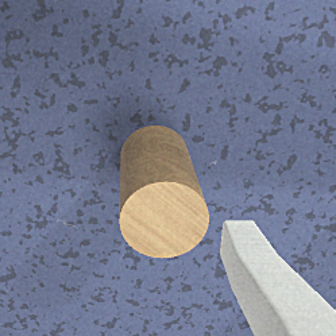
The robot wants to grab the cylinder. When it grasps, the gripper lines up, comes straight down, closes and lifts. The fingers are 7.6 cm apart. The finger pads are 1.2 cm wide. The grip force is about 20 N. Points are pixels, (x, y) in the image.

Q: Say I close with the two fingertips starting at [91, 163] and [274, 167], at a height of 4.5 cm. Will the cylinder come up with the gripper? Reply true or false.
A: false
